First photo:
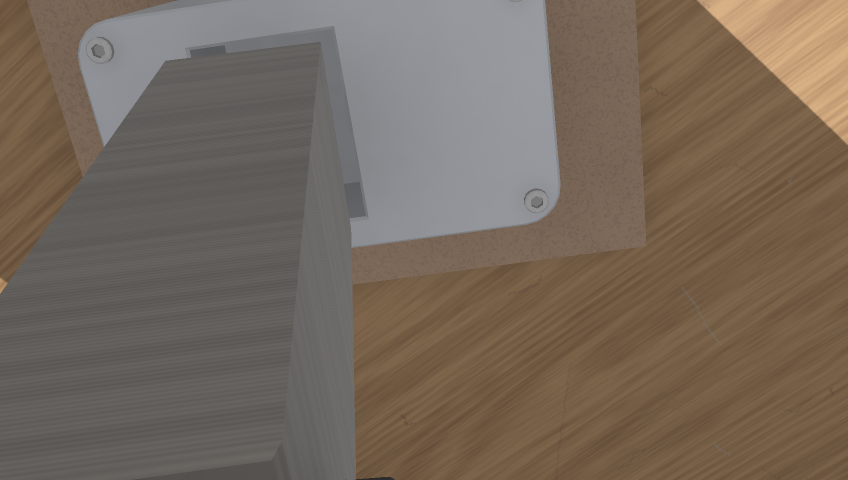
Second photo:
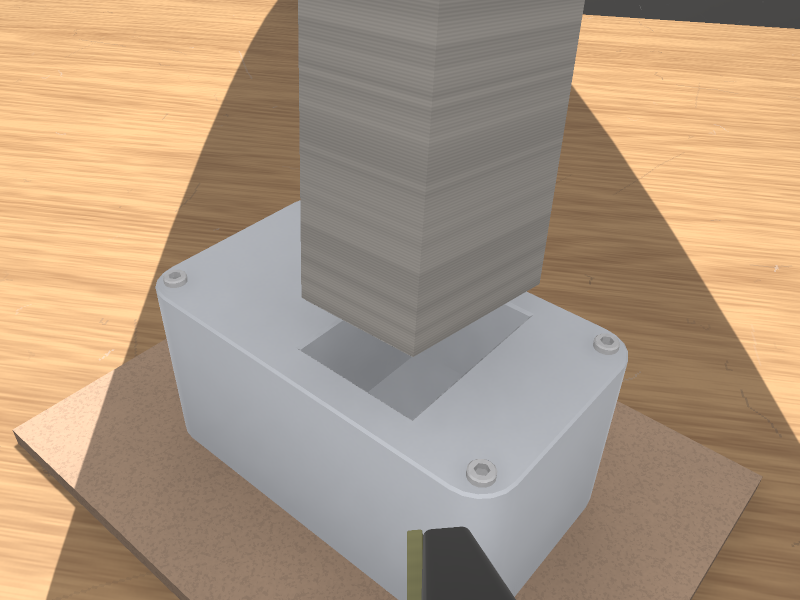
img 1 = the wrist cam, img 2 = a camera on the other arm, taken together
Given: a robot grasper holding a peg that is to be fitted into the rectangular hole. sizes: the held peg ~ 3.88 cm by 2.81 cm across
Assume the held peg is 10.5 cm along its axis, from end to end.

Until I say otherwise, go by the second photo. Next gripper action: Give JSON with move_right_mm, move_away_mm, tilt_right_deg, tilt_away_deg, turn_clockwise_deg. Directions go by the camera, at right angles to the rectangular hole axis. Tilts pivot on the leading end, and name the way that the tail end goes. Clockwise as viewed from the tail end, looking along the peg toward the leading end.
{"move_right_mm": -0.7, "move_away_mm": 1.1, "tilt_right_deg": -1, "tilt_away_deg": -9, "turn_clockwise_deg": -2}
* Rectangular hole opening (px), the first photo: (280, 137)
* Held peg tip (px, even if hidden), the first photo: (264, 148)
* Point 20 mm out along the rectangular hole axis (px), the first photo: (261, 163)
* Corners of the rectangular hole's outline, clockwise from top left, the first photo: (188, 50), (331, 29), (365, 217), (234, 234)
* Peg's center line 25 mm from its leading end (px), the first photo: (251, 205)
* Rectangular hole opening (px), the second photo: (418, 330)
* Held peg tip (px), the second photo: (424, 294)
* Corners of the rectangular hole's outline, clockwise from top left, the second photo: (300, 347), (423, 262), (530, 314), (411, 417)
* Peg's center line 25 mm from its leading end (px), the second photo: (433, 172)
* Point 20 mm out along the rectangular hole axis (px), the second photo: (422, 249)
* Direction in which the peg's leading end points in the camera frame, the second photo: [-0.05, 0.87, 0.49]
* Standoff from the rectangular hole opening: 10 mm
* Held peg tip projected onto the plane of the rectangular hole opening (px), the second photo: (422, 334)
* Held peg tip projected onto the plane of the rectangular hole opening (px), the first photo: (274, 136)
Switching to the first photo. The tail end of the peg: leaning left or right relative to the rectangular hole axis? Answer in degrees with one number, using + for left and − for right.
-5
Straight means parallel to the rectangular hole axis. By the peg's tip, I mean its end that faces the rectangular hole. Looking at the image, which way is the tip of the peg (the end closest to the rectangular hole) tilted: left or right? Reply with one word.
left
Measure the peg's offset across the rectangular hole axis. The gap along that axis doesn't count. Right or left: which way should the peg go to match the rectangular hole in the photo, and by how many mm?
Right, 1 mm
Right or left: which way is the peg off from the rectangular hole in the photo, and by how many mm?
Left, 1 mm
